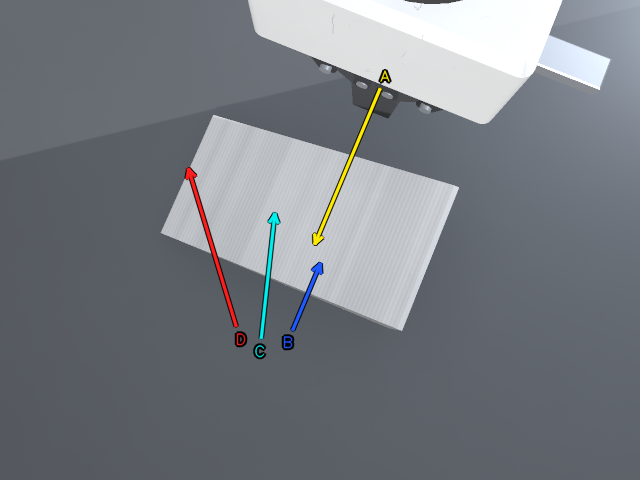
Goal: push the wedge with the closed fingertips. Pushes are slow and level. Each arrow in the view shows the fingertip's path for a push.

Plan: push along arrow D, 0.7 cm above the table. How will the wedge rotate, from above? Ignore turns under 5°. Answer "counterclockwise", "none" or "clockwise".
clockwise
